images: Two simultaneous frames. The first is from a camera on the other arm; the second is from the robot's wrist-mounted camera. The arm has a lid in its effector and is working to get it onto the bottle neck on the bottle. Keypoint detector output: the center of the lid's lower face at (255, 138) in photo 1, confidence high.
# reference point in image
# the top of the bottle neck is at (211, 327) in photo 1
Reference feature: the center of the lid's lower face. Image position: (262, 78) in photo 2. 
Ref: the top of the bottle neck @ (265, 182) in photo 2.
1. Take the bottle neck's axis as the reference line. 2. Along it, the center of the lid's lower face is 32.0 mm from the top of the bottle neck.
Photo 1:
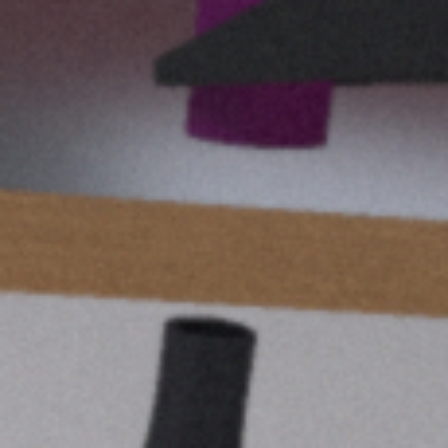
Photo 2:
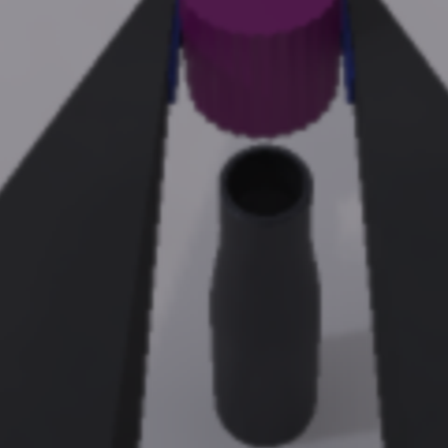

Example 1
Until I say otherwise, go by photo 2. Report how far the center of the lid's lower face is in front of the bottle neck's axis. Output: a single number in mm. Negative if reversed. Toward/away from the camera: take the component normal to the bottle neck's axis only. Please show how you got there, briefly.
Photo 2: lower end at (262, 78), bottle neck at (265, 182)
Photo 1: lower end at (255, 138), bottle neck at (211, 327)
Let g be the gap along the axis, d the offset away from photo 2's camera, and s the offset to the right in photo 2
s ≈ -0.4 mm
In photo 2 it looks 14.7 mm out along the axis: 0.57 g + 0.82 d = 14.7
In photo 1 it looks 30.2 mm out along the axis: 0.97 g + 0.17 d + 0.18 s = 30.2
Solving: g = 32.0 mm, d = -4.3 mm
Final answer: 4.3
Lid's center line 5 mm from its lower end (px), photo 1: (258, 106)
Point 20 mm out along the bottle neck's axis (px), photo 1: (228, 208)
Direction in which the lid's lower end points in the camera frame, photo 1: [-0.06, 0.94, 0.33]
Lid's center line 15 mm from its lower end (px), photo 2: (260, 6)
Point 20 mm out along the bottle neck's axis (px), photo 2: (265, 106)
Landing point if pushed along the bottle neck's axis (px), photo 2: (263, 204)
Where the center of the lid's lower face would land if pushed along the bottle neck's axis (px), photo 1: (226, 334)
